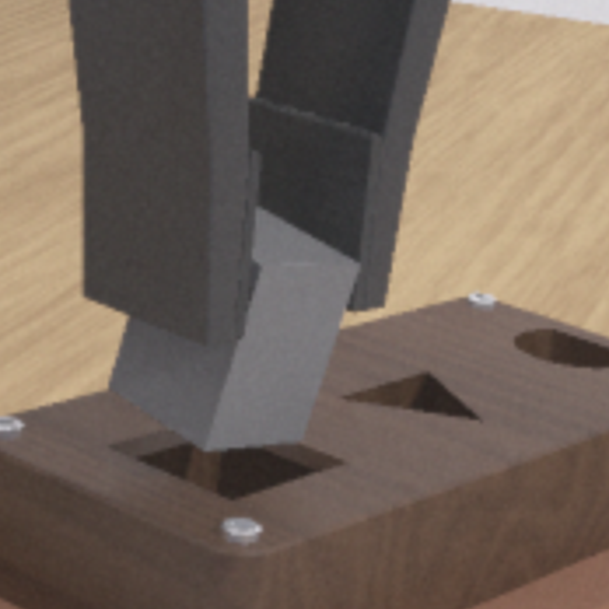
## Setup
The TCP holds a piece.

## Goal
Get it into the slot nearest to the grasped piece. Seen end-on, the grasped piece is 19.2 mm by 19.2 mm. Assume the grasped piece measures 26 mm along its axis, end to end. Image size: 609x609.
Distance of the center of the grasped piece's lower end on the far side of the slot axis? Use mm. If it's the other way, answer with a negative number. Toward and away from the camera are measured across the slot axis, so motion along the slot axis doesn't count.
-7

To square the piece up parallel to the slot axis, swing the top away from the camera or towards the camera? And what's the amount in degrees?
0 deg
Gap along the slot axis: 8 mm

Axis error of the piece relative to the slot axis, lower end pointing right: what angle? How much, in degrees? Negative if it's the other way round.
-12

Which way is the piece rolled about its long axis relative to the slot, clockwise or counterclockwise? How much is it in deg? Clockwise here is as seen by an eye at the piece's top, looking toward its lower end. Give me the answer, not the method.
Clockwise, 2 deg

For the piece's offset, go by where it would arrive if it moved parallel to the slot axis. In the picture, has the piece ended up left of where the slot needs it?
Yes

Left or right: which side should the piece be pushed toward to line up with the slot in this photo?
right
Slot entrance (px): (227, 454)
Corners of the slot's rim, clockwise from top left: (124, 447), (223, 419), (328, 461), (231, 492)
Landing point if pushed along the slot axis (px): (200, 469)
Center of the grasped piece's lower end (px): (205, 414)
